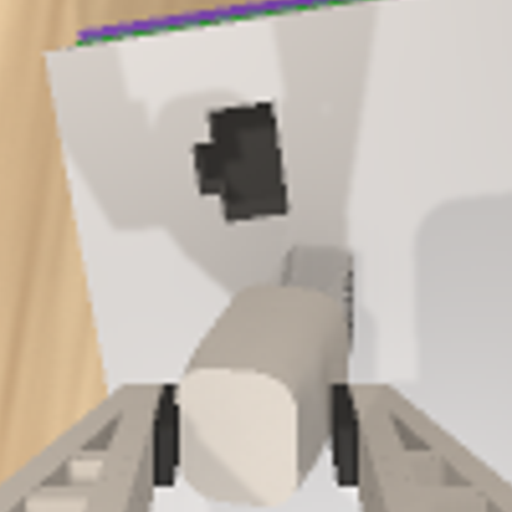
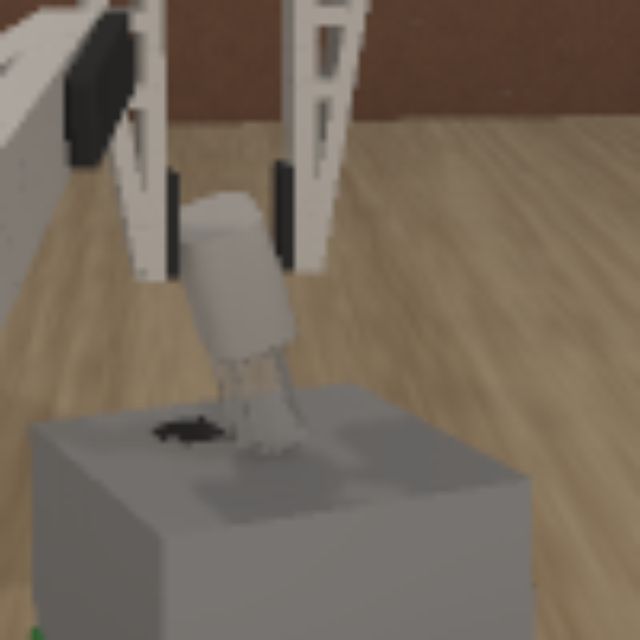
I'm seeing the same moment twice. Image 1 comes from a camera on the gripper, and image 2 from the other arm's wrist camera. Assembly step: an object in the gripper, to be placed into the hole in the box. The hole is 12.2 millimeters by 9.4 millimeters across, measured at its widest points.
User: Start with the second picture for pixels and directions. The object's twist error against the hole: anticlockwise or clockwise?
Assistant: The twist error is clockwise.

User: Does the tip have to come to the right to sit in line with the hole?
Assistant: No

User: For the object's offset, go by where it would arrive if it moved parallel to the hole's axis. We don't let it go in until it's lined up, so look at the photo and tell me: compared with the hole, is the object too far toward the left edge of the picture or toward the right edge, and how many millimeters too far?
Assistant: Toward the right edge, 11.1 mm

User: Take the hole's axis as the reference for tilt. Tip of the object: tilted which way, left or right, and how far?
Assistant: 13° to the right

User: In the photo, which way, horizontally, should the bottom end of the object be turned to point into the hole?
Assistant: Left

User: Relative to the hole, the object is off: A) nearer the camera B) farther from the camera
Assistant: A

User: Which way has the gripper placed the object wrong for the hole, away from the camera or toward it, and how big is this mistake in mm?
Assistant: Toward the camera, 12.0 mm.

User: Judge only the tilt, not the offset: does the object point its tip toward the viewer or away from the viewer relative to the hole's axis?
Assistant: Away
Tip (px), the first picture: x=325, y=295
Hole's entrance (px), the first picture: x=248, y=162
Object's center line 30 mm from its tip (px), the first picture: x=246, y=422
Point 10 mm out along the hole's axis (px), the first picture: x=248, y=173
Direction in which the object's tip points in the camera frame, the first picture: [0.28, -0.43, 0.86]
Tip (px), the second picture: x=274, y=429
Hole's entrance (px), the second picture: x=194, y=430
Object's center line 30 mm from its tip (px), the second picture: x=220, y=237
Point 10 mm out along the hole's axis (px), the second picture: x=193, y=360
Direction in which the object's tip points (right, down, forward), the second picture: [0.21, 0.92, 0.34]
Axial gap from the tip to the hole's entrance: 3.0 mm
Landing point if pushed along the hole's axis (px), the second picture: x=274, y=451
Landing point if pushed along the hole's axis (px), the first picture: x=323, y=289

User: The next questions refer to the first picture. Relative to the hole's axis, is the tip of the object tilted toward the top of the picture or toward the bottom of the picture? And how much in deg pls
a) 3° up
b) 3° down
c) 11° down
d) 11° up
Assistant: d

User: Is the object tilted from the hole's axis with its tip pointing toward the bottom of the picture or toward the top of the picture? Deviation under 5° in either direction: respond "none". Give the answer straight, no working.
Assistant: Up
